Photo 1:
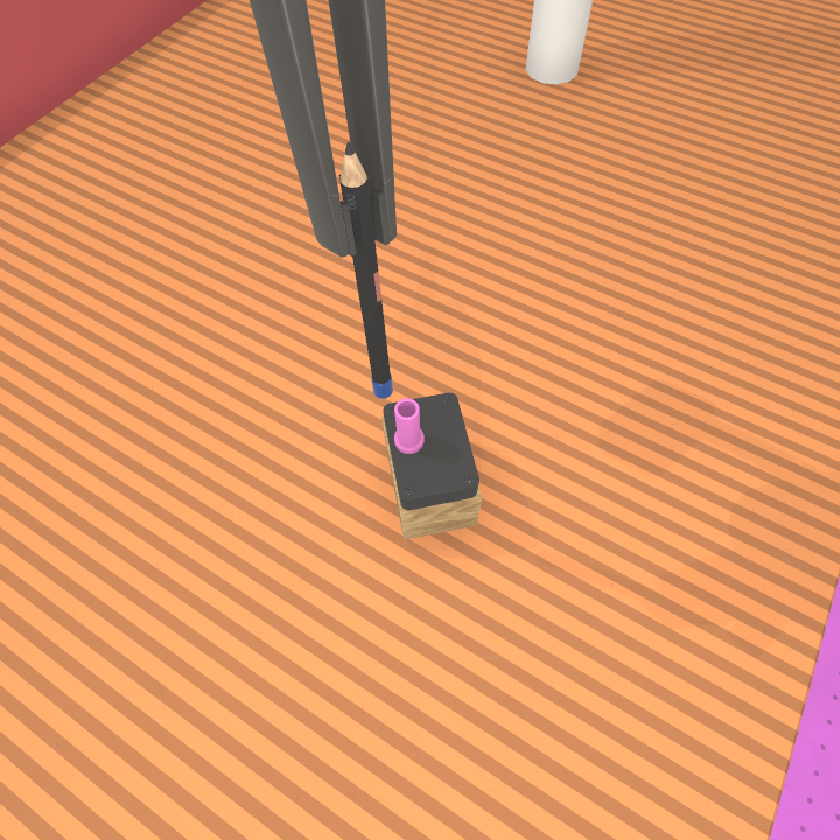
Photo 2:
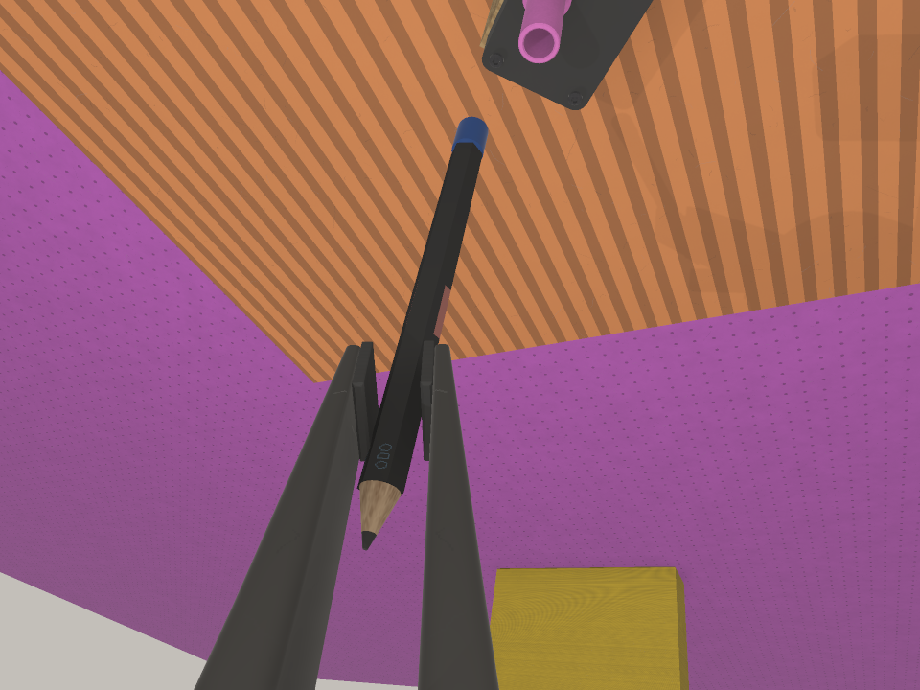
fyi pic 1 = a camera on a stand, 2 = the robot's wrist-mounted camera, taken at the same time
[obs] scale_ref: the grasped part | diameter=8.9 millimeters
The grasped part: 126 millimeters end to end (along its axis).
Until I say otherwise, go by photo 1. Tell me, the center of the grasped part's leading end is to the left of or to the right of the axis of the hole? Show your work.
Leading end at (383,391), hole at (406,408)
Gap along the axis ≈ 39.2 mm
Pushed straight in, it lands at (389,431)
Its miss has a component of 20.2 px to the left
Scale that way ≈ 1.94 px/mm
Offset = 20.2 / 1.94 = 10.4 mm
=> Left

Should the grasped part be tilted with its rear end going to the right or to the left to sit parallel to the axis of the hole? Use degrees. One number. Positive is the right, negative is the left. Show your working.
Leading end at (383,391)
50 mm back along its center line: (373,322)
If it were straight, that would be at (373,322)
The difference has a component of 0.0 px to the right
At about 2.65 px/mm, that's 0.0 / 2.65 = 0.0 mm
Its rear end leans asin(0.0 / 50) = 0° that way
=> 0

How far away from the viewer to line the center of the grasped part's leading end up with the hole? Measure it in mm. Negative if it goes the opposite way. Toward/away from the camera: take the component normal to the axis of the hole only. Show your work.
Photo 1: leading end at (383,391), hole at (406,408)
Photo 2: leading end at (473,128), hole at (538,44)
Let g be the gap along the axis, d the offset away from photo 1's camera, and s the offset to the right in photo 1
s ≈ -10.4 mm
In photo 1 it looks 8.6 mm out along the axis: 0.5 g + 0.87 d + 0.03 s = 8.6
In photo 2 it looks 24.4 mm out along the axis: 0.45 g - 0.82 d + 0.34 s = 24.4
Solving: g = 39.4 mm, d = -12.4 mm
=> 12.4

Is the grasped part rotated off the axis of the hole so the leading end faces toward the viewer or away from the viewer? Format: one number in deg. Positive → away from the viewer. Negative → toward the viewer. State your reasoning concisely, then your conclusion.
Leading end at (383,391)
50 mm back along its center line: (373,322)
If it were straight, that would be at (373,322)
The difference has a component of 0.0 px toward the viewer
At about 2.1 px/mm, that's 0.0 / 2.1 = 0.0 mm
Its rear end leans asin(0.0 / 50) = 0° that way
=> 0
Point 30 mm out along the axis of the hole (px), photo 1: (404,377)
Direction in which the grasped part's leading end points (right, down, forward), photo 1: [0.02, 0.48, 0.88]
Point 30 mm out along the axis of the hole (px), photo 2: (529,95)
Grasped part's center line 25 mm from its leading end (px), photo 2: (459,182)
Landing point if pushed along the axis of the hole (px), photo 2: (491,59)
